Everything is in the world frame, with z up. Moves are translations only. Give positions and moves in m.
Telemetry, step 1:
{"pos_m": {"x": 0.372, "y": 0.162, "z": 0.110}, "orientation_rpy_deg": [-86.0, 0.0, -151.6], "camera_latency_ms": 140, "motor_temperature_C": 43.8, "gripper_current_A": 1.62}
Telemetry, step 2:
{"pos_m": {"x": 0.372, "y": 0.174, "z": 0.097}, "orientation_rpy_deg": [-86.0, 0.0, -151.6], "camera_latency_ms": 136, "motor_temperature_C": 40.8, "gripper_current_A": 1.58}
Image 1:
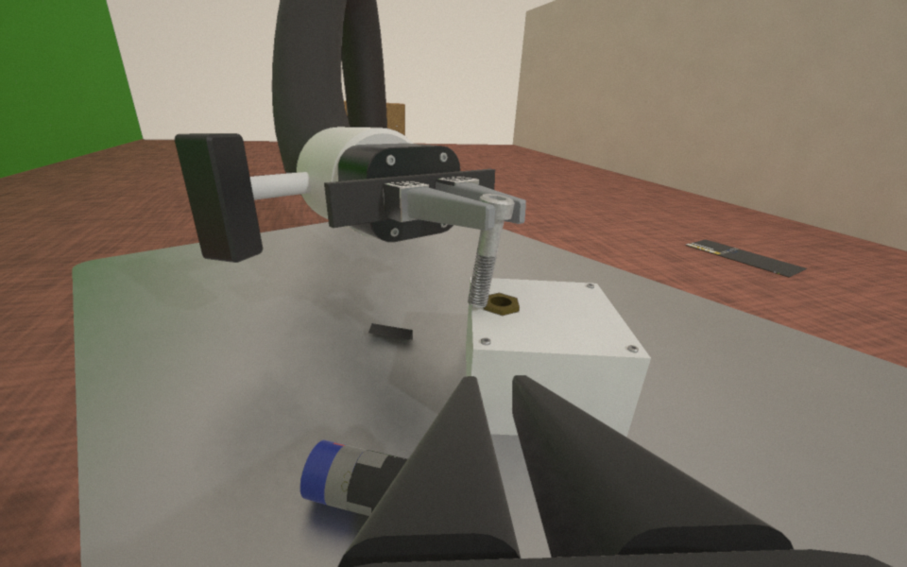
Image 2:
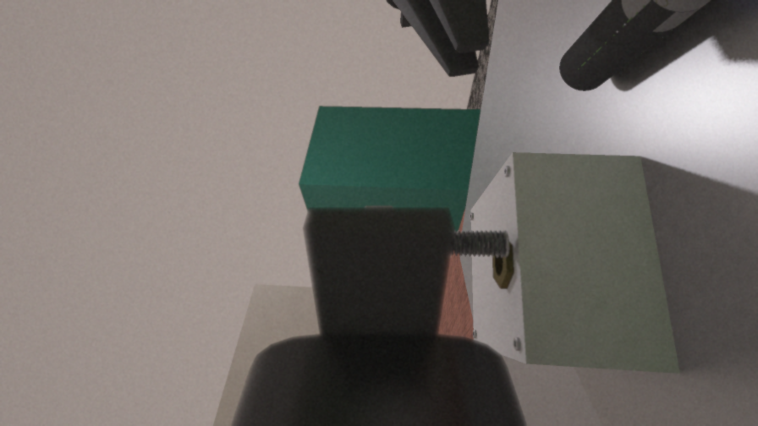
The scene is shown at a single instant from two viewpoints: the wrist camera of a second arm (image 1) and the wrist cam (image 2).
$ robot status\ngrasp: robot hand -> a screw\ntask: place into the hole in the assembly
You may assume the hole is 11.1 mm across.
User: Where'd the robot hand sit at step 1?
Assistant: {"x": 0.372, "y": 0.162, "z": 0.110}

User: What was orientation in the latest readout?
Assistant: [-86.0, 0.0, -151.6]

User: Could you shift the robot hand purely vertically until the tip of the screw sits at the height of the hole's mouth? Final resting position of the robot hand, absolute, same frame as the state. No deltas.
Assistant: {"x": 0.372, "y": 0.174, "z": 0.096}
